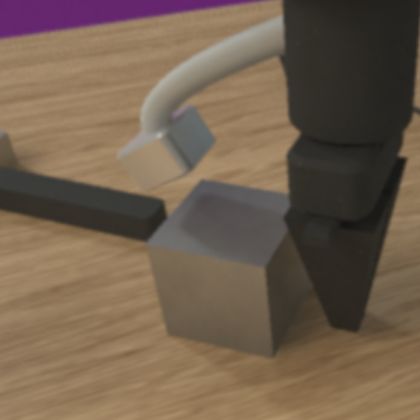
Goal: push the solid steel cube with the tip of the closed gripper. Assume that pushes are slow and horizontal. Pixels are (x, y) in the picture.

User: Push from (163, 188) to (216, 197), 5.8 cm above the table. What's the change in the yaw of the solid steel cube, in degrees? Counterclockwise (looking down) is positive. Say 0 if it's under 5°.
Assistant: -14
